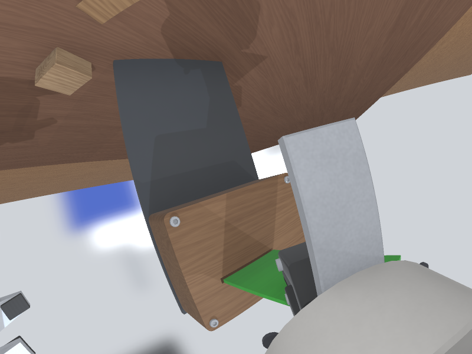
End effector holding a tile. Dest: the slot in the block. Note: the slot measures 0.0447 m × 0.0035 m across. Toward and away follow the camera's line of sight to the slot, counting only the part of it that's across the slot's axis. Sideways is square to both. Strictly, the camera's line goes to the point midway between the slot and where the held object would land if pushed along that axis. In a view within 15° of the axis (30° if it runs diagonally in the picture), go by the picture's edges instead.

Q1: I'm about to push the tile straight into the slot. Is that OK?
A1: Yes. It's lined up and straight, so guide it straight in.
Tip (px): x=250, y=265
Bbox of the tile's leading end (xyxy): [223, 249, 274, 282]
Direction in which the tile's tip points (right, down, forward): [-0.57, 0.17, 0.80]
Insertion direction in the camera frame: [-0.57, 0.17, 0.80]
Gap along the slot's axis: 1.3 mm
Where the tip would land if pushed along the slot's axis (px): x=249, y=265
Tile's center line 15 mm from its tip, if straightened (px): x=266, y=268
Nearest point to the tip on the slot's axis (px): x=250, y=265
